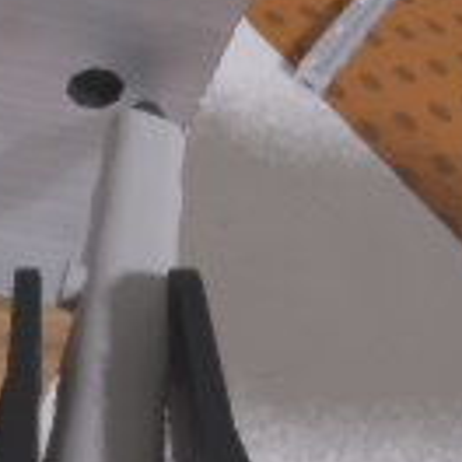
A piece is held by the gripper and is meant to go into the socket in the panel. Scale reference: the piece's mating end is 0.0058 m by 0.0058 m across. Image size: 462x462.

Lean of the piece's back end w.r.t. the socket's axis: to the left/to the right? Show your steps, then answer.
Leading end at [147, 110]
30 mm back along its center line: [120, 321]
If it were straight, that would be at [179, 369]
The difference has a component of 54.2 px to the left
At about 11.14 px/mm, that's 54.2 / 11.14 = 4.9 mm
Its back end leans asin(4.9 / 30) = 9° that way, so its leading end points to the right
Final answer: Left
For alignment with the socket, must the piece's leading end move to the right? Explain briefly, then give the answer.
Leading end at [147, 110], socket at [95, 88]
Gap along the axis ≈ 1.5 mm
Pushed straight in, it lands at [146, 100]
Its miss has a component of 49.5 px to the right
Scale that way ≈ 8.24 px/mm
Offset = 49.5 / 8.24 = 6.0 mm
Final answer: No
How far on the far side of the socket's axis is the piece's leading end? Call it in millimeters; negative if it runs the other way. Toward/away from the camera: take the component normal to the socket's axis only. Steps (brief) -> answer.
Leading end at [147, 110], socket at [95, 88]
Gap along the axis ≈ 1.5 mm
Pushed straight in, it lands at [146, 100]
Its miss has a component of 16.0 px further from the camera
Scale that way ≈ 5.79 px/mm
Offset = 16.0 / 5.79 = 2.8 mm
Final answer: 2.8
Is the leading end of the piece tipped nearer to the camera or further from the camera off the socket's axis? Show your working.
If it were straight, the piece would be seen about 49° from end-on
It's seen about 37° from end-on
Its back end leans 49 - 37 = 12° nearer to the camera, so its leading end points further from the camera
Final answer: Further
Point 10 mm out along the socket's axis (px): [99, 157]
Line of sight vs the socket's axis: 47°
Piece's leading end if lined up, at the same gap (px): [96, 98]
